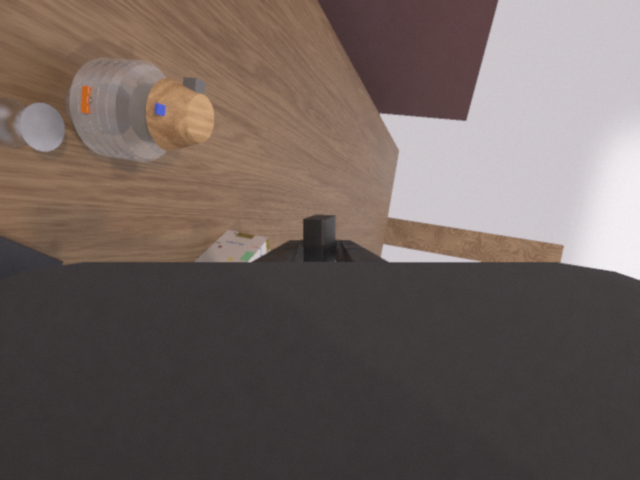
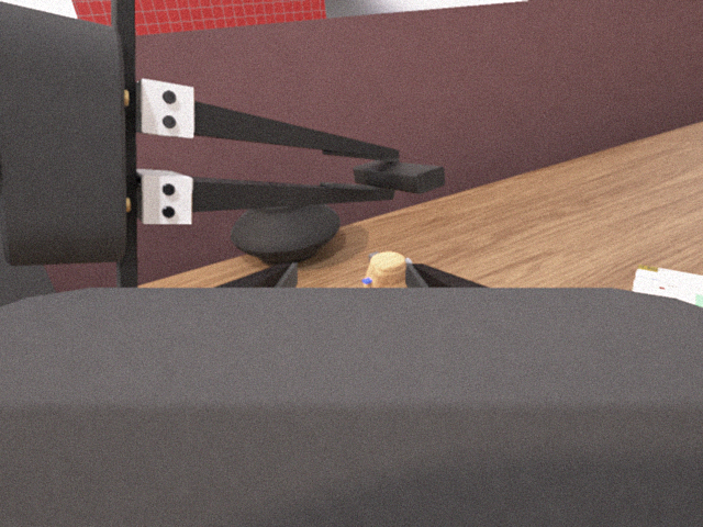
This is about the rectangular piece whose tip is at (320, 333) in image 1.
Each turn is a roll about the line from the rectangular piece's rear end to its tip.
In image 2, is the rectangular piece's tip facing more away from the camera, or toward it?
Toward
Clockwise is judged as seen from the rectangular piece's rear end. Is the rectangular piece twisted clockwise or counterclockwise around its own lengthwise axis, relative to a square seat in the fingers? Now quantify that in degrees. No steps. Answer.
Clockwise, 18°
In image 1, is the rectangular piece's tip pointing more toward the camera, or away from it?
Away
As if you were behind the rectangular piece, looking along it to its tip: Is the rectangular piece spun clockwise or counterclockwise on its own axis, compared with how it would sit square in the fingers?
Clockwise
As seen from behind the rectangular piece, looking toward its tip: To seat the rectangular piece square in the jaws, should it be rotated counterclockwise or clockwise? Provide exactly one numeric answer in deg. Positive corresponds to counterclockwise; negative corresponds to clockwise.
18
